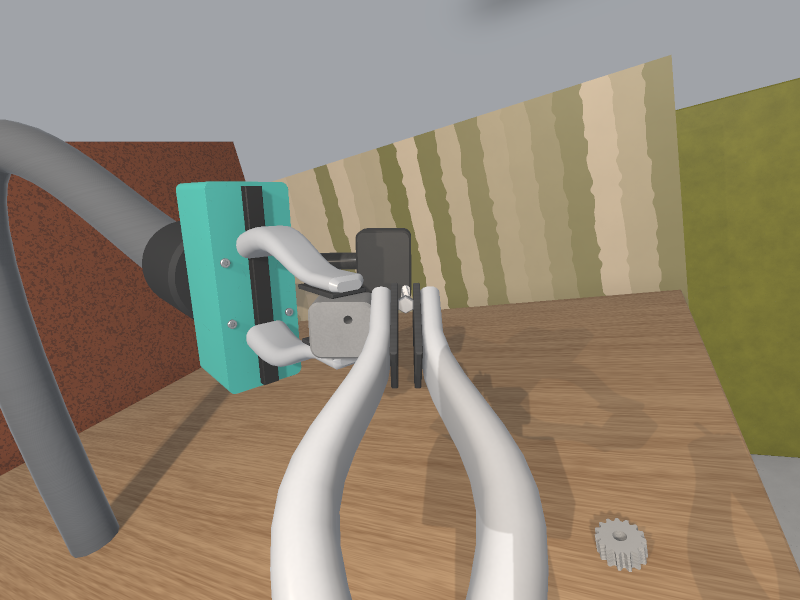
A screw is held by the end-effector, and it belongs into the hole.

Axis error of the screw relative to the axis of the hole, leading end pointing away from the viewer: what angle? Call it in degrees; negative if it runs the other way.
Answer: 0
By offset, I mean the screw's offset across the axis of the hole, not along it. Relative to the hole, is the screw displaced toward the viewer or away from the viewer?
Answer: Toward the viewer
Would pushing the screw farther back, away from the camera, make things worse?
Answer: No
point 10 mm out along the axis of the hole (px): [344, 328]
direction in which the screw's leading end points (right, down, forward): [0.02, -0.25, 0.97]
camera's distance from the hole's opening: 16.2 cm
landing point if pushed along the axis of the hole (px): [405, 282]
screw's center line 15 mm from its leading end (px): [405, 299]
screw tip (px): [405, 289]
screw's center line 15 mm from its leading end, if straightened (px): [406, 299]
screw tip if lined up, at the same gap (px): [344, 328]
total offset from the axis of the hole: 26.8 mm
